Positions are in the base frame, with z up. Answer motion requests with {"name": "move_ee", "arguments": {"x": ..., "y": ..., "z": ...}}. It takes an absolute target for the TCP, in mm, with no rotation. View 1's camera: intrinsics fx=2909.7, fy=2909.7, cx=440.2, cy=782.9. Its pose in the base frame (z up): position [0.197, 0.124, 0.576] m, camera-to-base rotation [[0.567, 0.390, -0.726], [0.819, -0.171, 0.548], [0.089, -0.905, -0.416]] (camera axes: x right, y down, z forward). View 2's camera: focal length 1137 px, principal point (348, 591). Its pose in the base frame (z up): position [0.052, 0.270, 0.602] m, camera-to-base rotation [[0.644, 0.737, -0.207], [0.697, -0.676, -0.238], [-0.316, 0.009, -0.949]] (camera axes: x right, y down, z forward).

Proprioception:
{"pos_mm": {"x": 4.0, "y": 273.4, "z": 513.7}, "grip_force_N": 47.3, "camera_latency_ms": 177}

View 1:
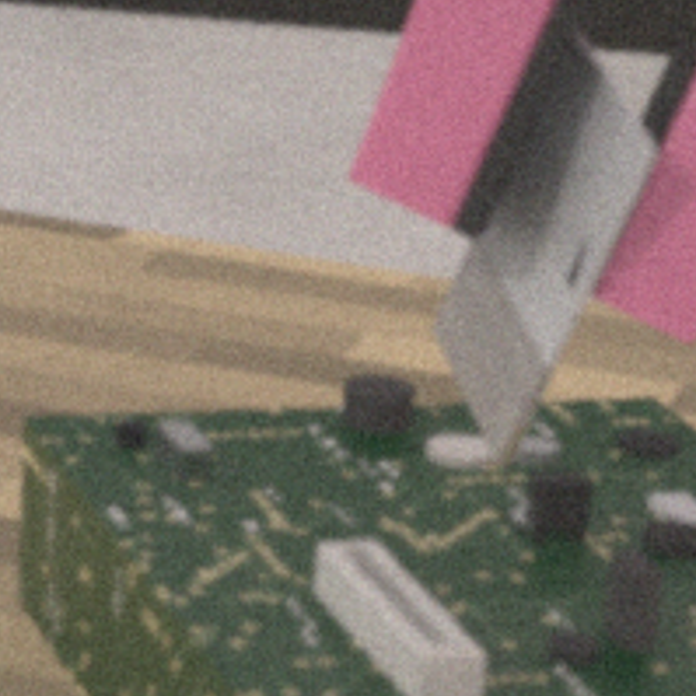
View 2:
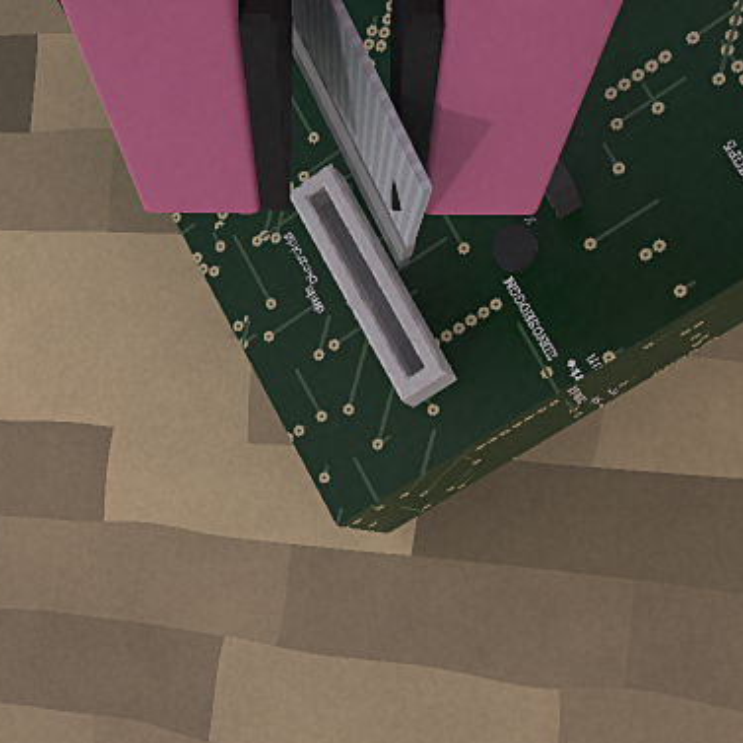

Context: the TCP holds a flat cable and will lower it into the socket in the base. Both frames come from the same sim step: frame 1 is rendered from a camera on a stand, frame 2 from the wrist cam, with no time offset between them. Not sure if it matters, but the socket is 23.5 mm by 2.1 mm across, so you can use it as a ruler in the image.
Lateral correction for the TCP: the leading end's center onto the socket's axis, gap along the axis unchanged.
{"name": "move_ee", "arguments": {"x": 6.8, "y": 265.8, "z": 513.7}}
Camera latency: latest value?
177 ms
